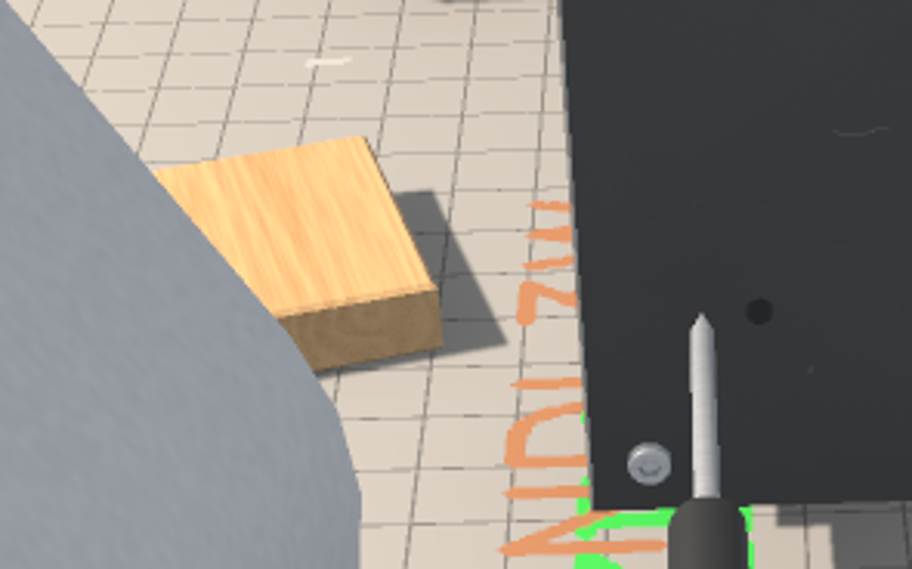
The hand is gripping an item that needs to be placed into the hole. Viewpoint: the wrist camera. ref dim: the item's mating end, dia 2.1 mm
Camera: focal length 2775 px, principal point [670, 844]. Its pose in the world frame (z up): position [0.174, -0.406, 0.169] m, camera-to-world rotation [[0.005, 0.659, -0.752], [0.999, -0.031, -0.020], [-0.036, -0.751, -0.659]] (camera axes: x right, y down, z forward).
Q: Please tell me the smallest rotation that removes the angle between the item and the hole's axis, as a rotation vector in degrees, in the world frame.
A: [0, 0, 0]
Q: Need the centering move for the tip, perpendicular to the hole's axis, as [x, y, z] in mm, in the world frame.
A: [0.0, 5.2, -0.5]
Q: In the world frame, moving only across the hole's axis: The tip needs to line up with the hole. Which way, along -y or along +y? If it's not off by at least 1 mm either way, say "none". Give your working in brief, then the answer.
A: Move right ≈ 5.2 mm, along [0.00, 1.00, 0.01]
Move farther from the camera ≈ 0.6 mm, along [0.00, 0.01, -1.00]
y: 5.2 × 1.0 + 0.6 × 0.01 = 5.2 mm
Final answer: +y
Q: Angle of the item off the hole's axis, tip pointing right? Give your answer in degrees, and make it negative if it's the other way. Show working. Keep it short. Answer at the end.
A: Tip at [701, 315]
30 mm back along its center line: [706, 504]
If it were straight, that would be at [706, 504]
The difference has a component of 0.0 px left
At about 12.24 px/mm, that's 0.0 / 12.24 = 0.0 mm
Its tail end leans asin(0.0 / 30) = 0° that way
Final answer: 0
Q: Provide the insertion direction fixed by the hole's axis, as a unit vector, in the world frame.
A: [-1.00, 0.00, 0.00]
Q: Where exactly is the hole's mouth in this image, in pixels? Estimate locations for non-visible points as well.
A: [759, 311]
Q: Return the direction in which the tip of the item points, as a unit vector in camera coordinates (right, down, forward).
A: [-0.01, -0.66, 0.75]
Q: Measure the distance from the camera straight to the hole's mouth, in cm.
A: 25.5 cm
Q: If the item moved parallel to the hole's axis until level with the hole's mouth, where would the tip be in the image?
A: [701, 308]
